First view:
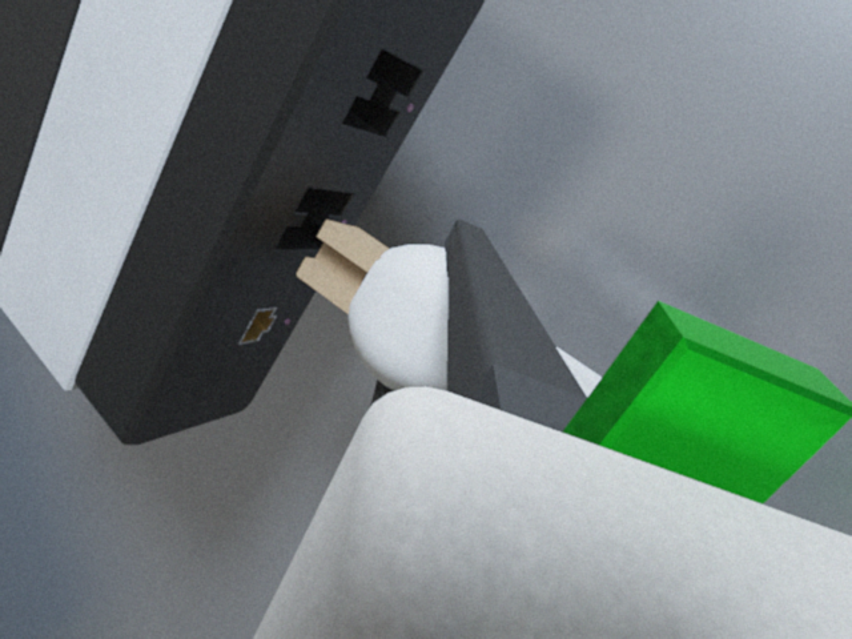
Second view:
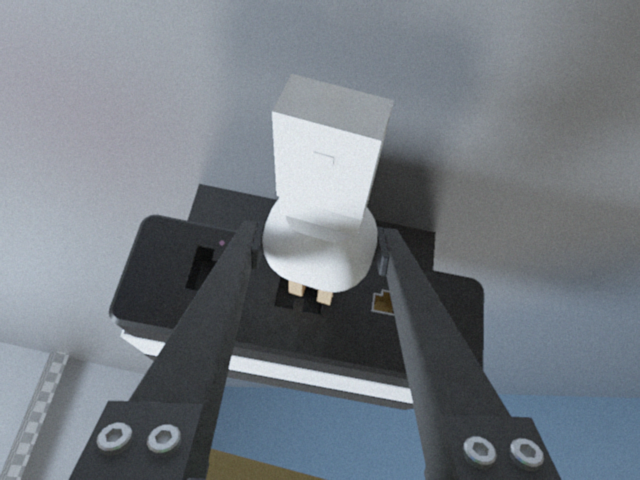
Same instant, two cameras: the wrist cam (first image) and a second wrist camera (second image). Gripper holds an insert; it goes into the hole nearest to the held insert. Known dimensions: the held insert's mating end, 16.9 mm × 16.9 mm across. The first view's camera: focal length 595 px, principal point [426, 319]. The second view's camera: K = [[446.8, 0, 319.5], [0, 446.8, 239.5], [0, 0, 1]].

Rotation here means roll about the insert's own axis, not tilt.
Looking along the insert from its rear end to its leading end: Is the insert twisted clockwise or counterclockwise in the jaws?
Clockwise
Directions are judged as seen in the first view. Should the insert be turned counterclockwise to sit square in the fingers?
Yes
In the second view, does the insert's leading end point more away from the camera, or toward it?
Away
